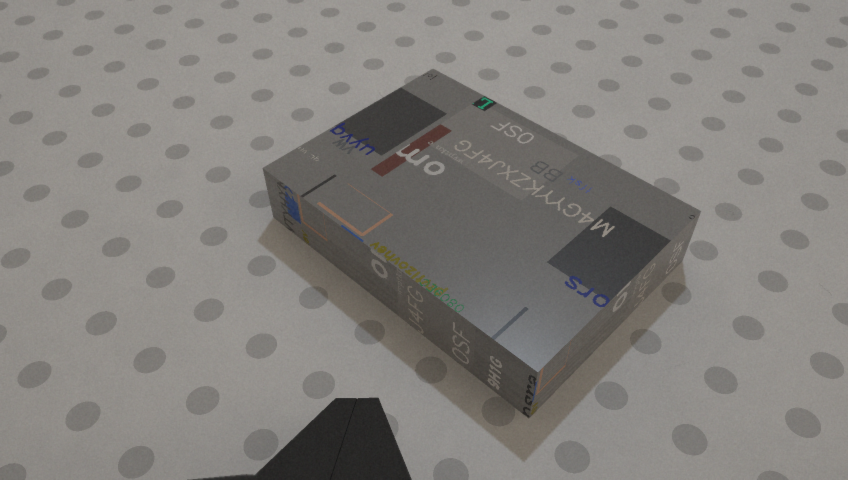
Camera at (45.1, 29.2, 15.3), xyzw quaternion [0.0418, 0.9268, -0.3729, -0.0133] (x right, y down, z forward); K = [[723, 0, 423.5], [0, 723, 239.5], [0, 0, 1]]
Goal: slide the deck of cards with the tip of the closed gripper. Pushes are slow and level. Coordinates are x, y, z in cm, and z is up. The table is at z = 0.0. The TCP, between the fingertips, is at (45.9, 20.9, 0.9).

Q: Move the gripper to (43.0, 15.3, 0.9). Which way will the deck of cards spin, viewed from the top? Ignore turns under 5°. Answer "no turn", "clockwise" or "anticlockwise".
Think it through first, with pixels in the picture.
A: The push goes from (358, 420) to (458, 233).
In the picture, it goes mostly up.
The center of mass is at (472, 214).
The push's line passes through the center of mass.
Pushing up, through the center of mass, slides it with almost no turn.
Answer: no turn
